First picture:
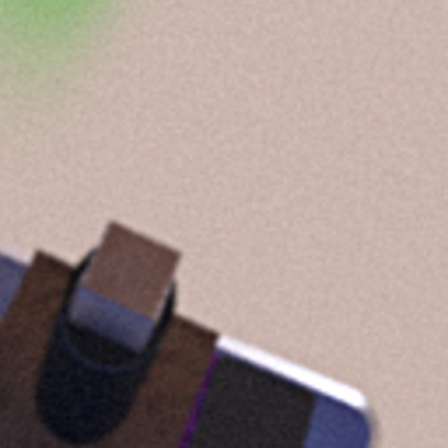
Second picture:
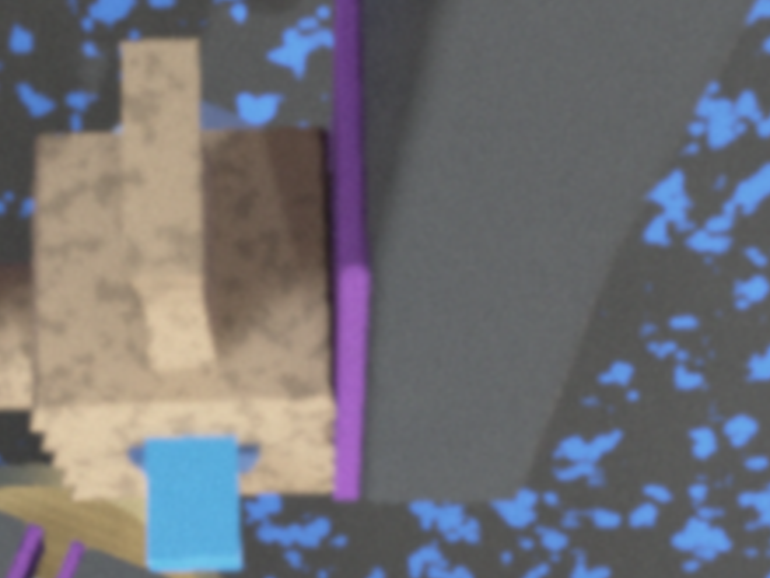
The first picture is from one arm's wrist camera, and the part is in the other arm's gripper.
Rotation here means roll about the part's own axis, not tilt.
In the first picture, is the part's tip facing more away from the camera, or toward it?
Toward
